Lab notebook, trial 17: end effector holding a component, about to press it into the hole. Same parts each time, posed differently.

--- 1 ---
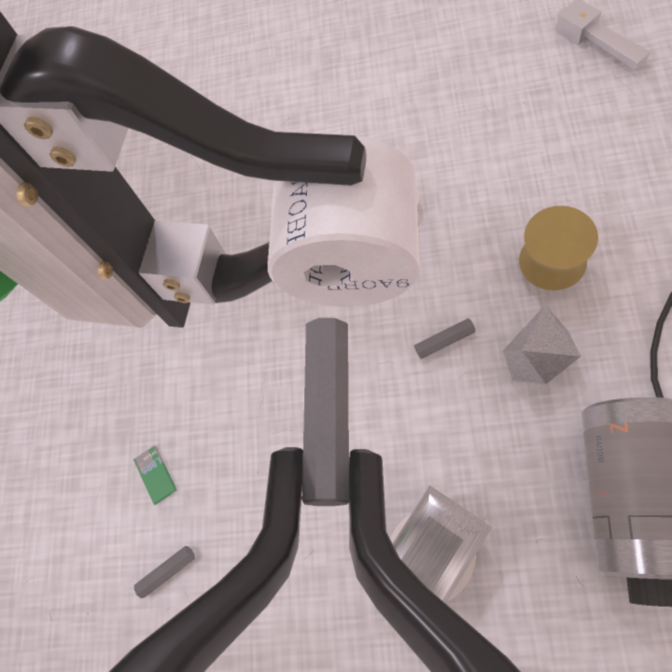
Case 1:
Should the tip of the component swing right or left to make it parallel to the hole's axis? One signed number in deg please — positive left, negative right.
-1.3

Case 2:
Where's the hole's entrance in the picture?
[327, 276]

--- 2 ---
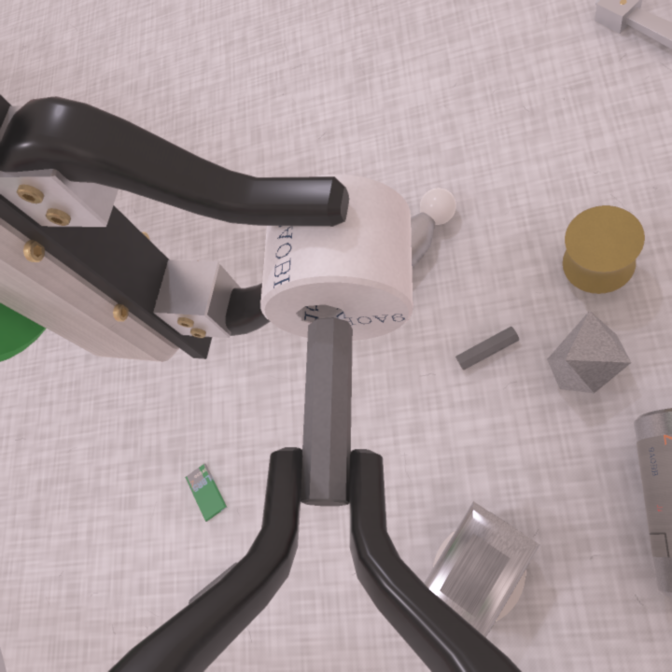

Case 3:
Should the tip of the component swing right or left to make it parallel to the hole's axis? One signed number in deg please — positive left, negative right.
0.0

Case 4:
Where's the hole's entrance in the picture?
[321, 315]

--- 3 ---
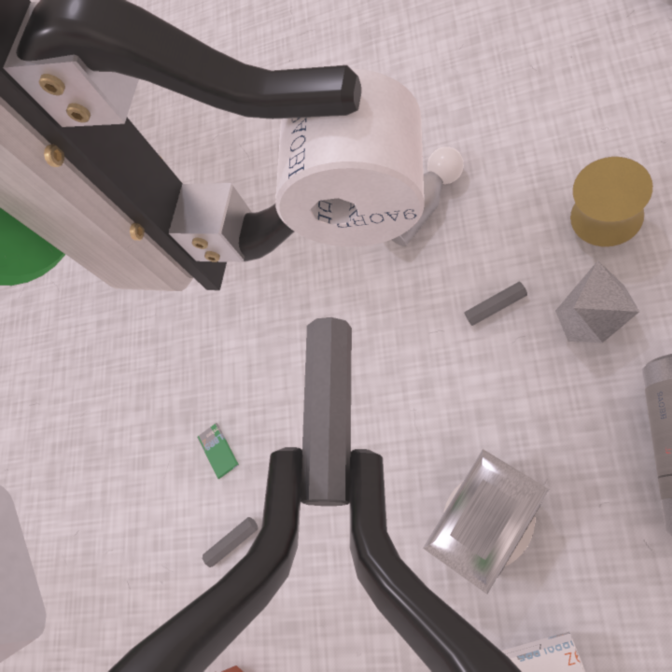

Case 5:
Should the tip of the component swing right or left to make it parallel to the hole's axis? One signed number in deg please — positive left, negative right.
-0.2

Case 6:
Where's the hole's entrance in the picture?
[334, 212]

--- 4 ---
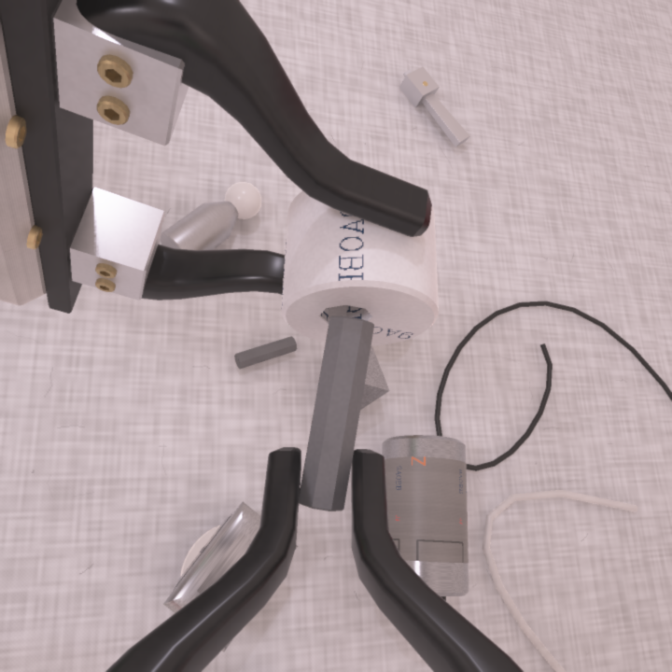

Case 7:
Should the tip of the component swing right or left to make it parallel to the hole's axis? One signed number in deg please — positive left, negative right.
8.5

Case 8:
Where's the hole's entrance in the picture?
[345, 316]

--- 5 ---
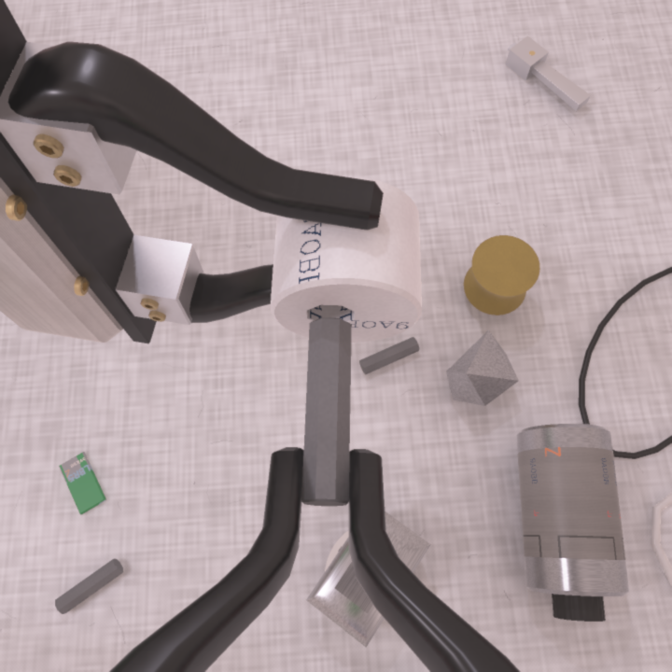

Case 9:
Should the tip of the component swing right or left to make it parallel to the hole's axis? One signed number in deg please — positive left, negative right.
0.0

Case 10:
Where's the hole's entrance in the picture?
[330, 315]

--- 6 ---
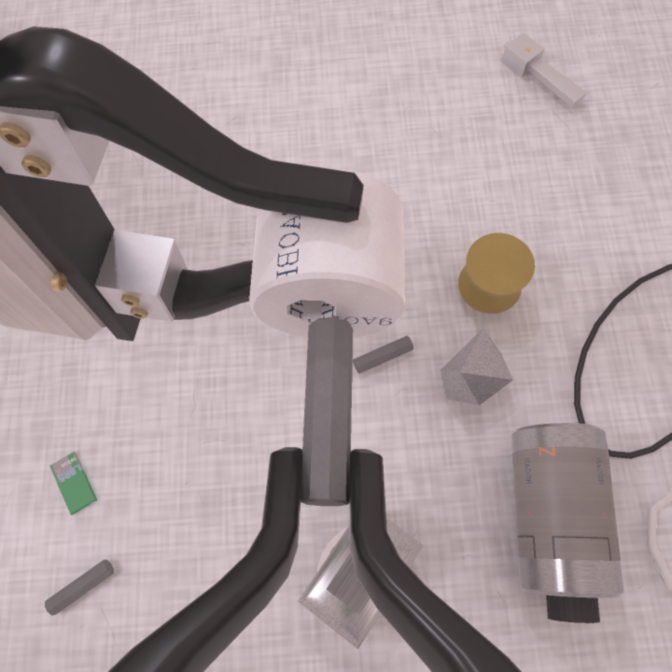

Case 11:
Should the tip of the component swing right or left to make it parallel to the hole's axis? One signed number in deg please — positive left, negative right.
0.2

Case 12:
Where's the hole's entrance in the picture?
[311, 310]

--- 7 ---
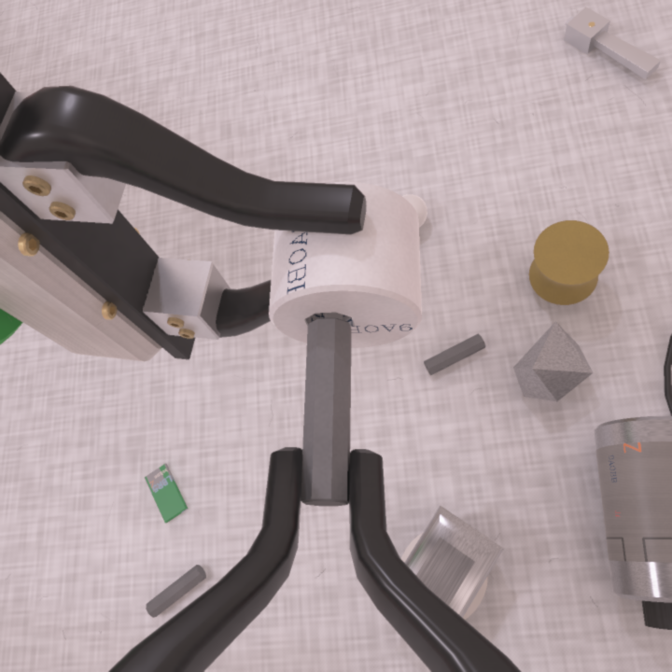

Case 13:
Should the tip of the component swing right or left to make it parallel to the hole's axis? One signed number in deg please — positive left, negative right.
-0.1

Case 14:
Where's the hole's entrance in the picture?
[329, 322]

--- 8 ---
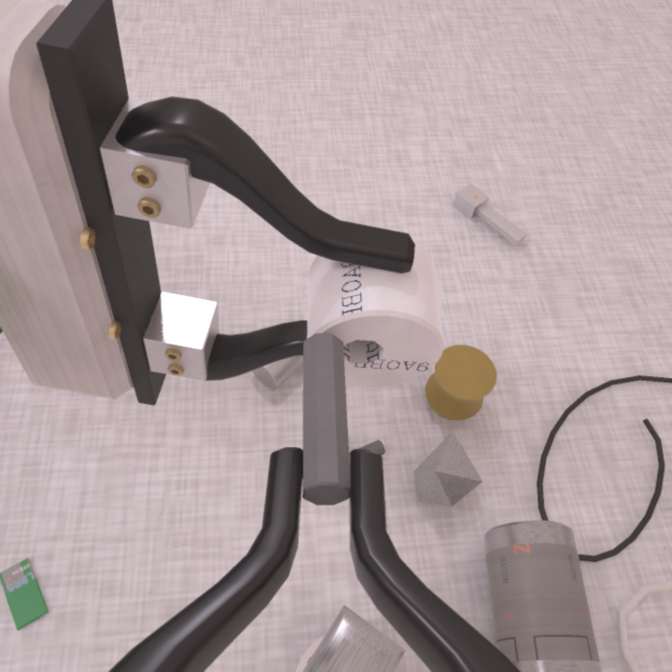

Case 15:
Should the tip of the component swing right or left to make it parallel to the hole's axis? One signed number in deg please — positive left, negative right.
-1.6

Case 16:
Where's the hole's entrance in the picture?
[361, 352]
